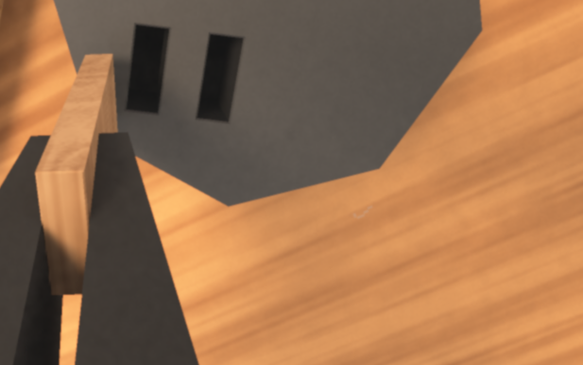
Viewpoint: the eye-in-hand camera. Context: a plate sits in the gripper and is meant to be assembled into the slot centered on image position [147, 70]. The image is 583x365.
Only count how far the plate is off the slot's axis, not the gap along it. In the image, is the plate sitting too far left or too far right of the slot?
Left
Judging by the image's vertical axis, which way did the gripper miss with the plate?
Down
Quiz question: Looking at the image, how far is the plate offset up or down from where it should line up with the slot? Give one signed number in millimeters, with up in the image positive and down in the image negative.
-4 mm
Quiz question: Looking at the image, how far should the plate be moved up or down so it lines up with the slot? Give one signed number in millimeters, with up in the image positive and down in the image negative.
+4 mm
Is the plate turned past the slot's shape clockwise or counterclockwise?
counterclockwise
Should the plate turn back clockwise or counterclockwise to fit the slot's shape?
clockwise
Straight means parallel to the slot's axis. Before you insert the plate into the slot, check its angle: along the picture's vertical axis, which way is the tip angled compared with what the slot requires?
Up
